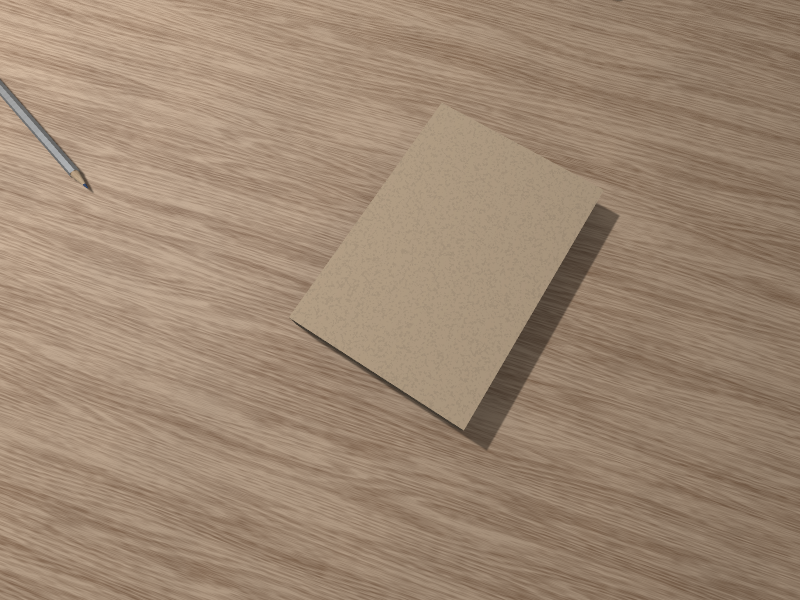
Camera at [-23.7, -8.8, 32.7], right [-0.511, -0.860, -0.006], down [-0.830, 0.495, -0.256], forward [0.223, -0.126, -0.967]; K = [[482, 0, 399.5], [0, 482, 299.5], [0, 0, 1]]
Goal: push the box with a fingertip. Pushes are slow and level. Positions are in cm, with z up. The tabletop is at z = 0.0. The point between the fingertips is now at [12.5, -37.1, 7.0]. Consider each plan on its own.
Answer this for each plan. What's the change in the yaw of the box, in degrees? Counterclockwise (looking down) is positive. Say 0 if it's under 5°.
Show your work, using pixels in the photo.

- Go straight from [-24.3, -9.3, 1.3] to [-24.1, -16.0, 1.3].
Center of mass: [450, 257]
Path: [415, 432] to [501, 374]
Looking along the push, its line passes 8.5 cm right of the center of mass.
Pushing on the right turns it counterclockwise.
Answer: 21

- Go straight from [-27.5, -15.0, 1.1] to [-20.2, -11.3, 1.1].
Center of mass: [450, 257]
Path: [517, 429] to [407, 360]
Looking along the push, its line passes 7.6 cm left of the center of mass.
Pushing on the left turns it clockwise.
Answer: -23

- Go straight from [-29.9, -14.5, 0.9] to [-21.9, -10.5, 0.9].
Center of mass: [450, 257]
Path: [532, 468] to [410, 389]
Looking along the push, its line passes 9.2 cm left of the center of mass.
Pushing on the left turns it clockwise.
Answer: -18

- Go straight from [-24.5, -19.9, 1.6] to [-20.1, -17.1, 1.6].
Center of mass: [450, 257]
Path: [555, 348] to [483, 313]
Looking along the push, its line passes 2.8 cm left of the center of mass.
Pushing on the left turns it clockwise.
Answer: -10

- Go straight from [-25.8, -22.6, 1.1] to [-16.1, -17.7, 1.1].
Center of mass: [450, 257]
Path: [599, 346] to [456, 262]
Looking along the push, its line passes 0.1 cm left of the center of mass.
That leaves almost no lever to turn it.
Answer: 0

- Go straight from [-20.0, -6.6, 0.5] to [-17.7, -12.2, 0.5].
Center of mass: [450, 257]
Path: [345, 395] to [400, 323]
Looking along the push, its line passes 0.1 cm left of the center of mass.
That leaves almost no lever to turn it.
Answer: 0

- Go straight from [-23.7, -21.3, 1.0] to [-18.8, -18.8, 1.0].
Center of mass: [450, 257]
Path: [563, 329] to [491, 286]
Looking along the push, its line passes 0.3 cm left of the center of mass.
That leaves almost no lever to turn it.
Answer: 0

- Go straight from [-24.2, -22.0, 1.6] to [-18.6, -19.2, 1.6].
Center of mass: [450, 257]
Path: [578, 328] to [496, 280]
Looking along the push, its line passes 0.1 cm right of the center of mass.
That leaves almost no lever to turn it.
Answer: 0
